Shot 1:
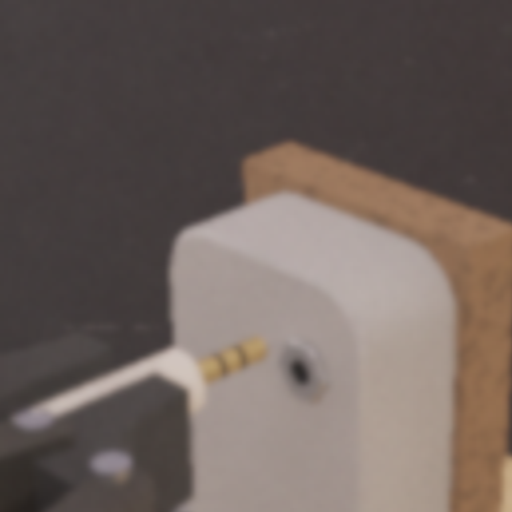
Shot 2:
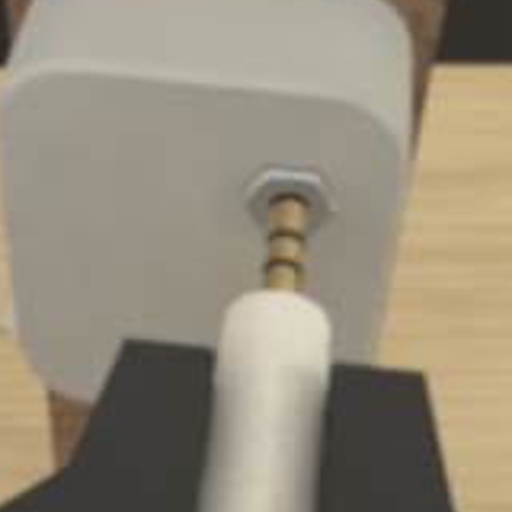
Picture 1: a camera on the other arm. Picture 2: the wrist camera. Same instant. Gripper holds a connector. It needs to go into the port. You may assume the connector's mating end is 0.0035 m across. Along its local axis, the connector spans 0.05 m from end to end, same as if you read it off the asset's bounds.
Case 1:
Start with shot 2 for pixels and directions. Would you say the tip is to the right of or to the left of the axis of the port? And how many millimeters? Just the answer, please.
0.0 mm

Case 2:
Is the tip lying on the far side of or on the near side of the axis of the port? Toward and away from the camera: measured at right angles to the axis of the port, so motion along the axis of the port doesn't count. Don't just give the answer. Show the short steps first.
Shot 2: tip at (289, 209), port at (289, 207)
Shot 1: tip at (261, 346), port at (300, 372)
Let g be the gap along the axis, d the offset away from shot 2's camera, and s the offset to the right in shot 2
s ≈ 0.0 mm
In shot 2 it looks 0.3 mm out along the axis: 0.7 g + 0.72 d = 0.3
In shot 1 it looks -5.3 mm across the axis (down is positive): 0.82 d + 0.57 s = -5.3
Solving: g = 7.1 mm, d = -6.5 mm
=> near side
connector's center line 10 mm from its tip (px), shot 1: (206, 371)
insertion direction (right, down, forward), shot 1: [0.79, -0.40, 0.46]
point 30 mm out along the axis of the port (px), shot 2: (261, 460)
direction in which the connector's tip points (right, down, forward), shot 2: [0.12, -0.69, 0.71]
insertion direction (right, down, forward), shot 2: [0.12, -0.69, 0.71]
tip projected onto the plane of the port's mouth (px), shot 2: (294, 158)
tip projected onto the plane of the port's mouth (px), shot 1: (299, 330)
